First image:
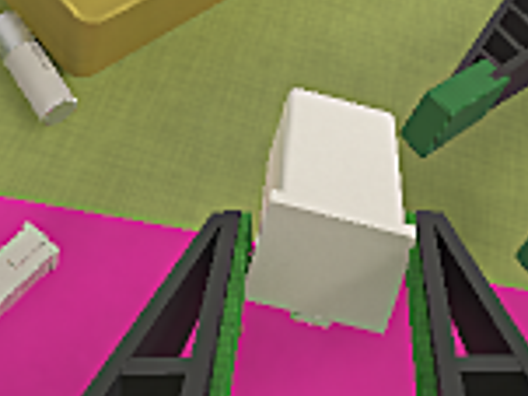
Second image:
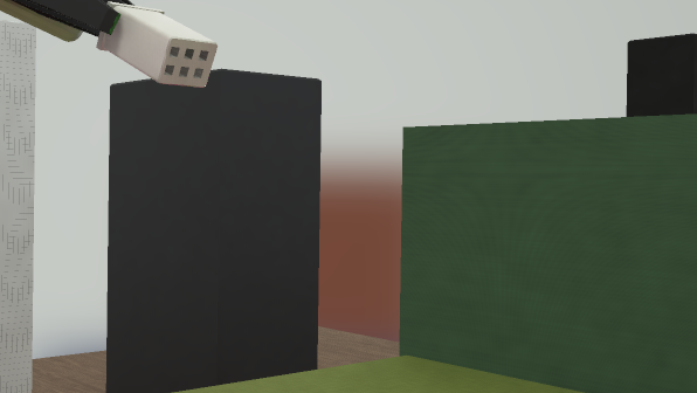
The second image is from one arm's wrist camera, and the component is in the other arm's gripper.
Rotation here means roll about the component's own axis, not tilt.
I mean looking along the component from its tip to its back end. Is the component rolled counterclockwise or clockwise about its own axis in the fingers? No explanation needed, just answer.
Counterclockwise
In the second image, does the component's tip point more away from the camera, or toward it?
Toward
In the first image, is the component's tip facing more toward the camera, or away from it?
Away
